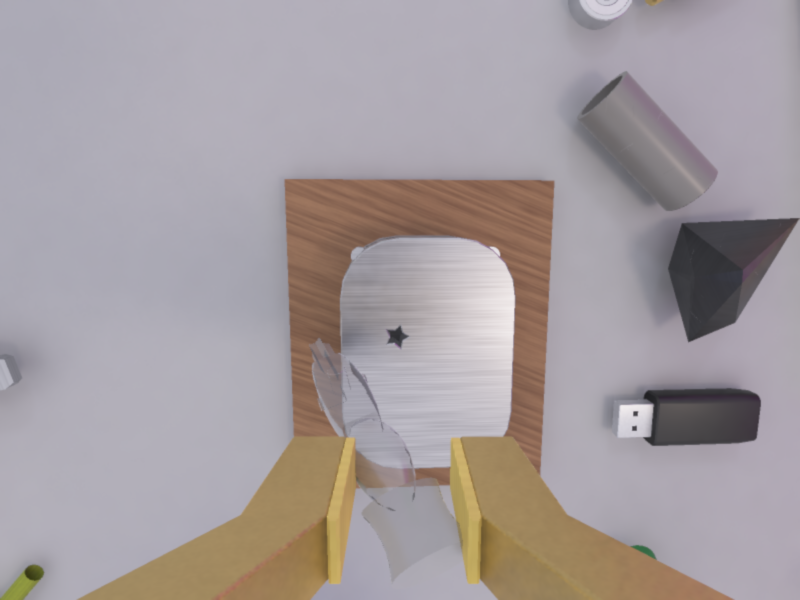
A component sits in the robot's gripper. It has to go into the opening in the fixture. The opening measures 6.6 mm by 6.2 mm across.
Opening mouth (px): (397, 337)
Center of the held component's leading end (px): (318, 347)
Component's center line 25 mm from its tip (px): (341, 390)
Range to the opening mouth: 14.3 cm
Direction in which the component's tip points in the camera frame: [-0.36, -0.32, 0.87]
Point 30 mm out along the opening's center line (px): (405, 368)
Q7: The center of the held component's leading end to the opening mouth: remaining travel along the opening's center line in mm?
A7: Can't tell exactly from nearly end-on: about 0 to 7 mm. A side view would help.
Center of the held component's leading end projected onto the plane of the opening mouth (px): (318, 346)
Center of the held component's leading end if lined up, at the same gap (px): (397, 337)
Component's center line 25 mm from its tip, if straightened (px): (308, 374)
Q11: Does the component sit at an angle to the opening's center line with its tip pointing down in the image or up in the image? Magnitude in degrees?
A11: 10.2° up
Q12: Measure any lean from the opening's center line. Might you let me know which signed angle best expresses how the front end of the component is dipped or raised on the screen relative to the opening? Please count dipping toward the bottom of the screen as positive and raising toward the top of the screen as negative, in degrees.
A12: -10.2°
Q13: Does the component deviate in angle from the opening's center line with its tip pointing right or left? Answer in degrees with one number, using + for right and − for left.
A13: -17.4
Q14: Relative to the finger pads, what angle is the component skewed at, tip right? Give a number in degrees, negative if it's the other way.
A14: -21.2
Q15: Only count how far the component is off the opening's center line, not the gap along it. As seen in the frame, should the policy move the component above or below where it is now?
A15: Above
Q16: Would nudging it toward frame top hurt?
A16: No
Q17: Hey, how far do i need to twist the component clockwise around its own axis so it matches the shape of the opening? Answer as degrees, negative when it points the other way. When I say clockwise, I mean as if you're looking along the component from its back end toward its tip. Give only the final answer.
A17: 13.9
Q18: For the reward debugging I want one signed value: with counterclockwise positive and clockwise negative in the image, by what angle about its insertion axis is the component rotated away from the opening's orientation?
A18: 13.9°
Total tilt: 20.4°
